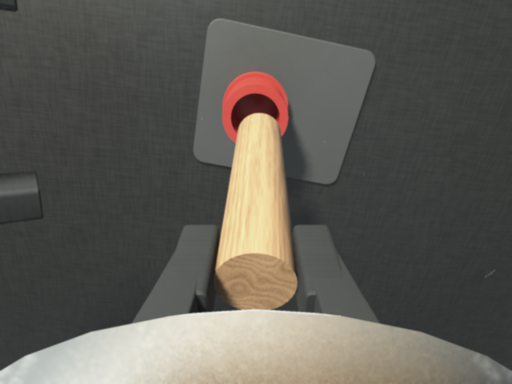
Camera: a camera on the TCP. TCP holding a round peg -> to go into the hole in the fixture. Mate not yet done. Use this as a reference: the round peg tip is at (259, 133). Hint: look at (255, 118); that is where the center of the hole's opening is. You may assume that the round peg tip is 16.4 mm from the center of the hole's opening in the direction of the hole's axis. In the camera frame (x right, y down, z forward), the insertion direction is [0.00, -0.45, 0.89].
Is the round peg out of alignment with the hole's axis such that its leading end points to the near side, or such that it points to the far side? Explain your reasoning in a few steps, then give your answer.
Leading end at (259, 133)
50 mm back along its center line: (257, 187)
If it were straight, that would be at (260, 175)
The difference has a component of 12.3 px to the far side
At about 2.46 px/mm, that's 12.3 / 2.46 = 5.0 mm
Its back end leans asin(5.0 / 50) = 6° that way, so its leading end points to the near side
Final answer: near side
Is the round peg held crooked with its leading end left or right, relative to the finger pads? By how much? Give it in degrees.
1 degree right
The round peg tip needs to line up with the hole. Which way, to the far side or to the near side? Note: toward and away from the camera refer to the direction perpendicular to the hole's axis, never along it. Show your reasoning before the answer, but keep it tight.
Leading end at (259, 133), hole at (255, 118)
Gap along the axis ≈ 16.4 mm
Pushed straight in, it lands at (259, 124)
Its miss has a component of 6.6 px to the far side
Scale that way ≈ 1.84 px/mm
Offset = 6.6 / 1.84 = 3.6 mm
Final answer: near side
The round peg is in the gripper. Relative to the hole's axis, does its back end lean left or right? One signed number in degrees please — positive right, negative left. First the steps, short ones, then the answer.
Leading end at (259, 133)
50 mm back along its center line: (257, 187)
If it were straight, that would be at (260, 175)
The difference has a component of 2.7 px left
At about 2.72 px/mm, that's 2.7 / 2.72 = 1.0 mm
Its back end leans asin(1.0 / 50) = 1° that way, so its leading end points right
Final answer: -1
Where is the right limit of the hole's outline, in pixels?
(279, 117)
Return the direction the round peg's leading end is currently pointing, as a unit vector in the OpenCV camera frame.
[0.02, -0.54, 0.84]
